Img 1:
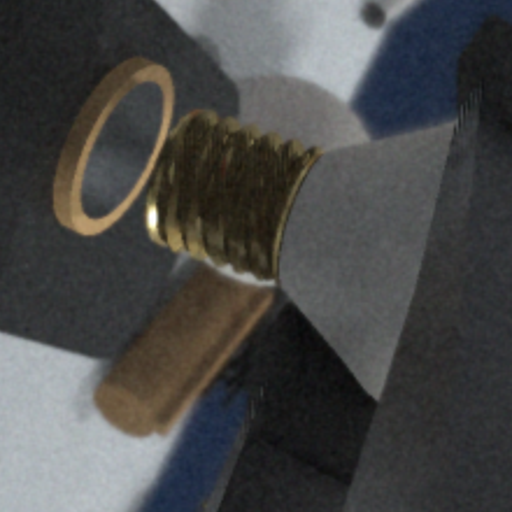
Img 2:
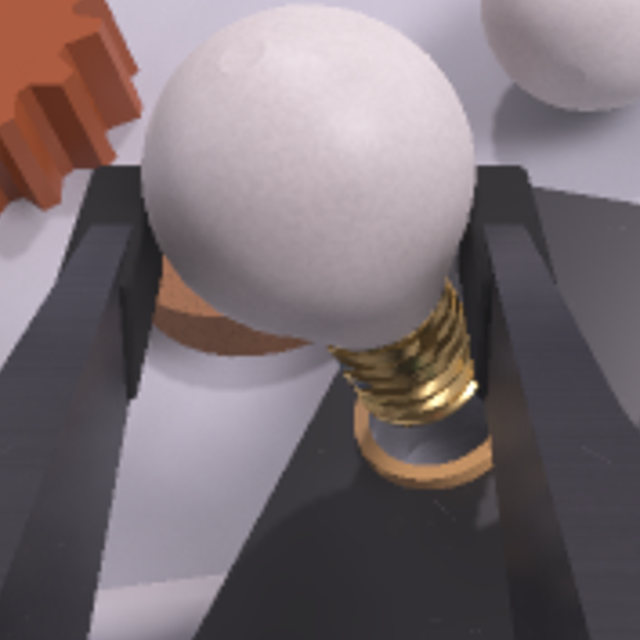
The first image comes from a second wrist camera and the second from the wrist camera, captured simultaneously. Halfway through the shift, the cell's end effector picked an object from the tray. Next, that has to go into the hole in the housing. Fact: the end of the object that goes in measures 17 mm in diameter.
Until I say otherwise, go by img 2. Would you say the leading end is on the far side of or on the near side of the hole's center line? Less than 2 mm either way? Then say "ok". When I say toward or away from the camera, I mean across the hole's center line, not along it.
ok
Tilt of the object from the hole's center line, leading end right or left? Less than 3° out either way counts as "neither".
right
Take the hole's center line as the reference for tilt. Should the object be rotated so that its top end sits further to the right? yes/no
yes
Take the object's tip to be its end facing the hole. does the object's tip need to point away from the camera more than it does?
yes
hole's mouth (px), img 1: (123, 150)
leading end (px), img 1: (178, 176)
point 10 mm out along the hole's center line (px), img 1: (198, 185)
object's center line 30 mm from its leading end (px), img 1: (418, 257)
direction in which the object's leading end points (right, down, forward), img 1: [-0.93, -0.31, 0.22]
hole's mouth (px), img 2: (435, 408)
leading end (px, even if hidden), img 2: (422, 374)
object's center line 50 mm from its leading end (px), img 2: (265, 96)
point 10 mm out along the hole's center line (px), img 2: (418, 361)
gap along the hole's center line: 7.3 mm
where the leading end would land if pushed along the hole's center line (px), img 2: (435, 407)
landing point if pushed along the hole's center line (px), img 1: (124, 150)
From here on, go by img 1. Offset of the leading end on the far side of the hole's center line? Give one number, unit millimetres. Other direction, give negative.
0.1
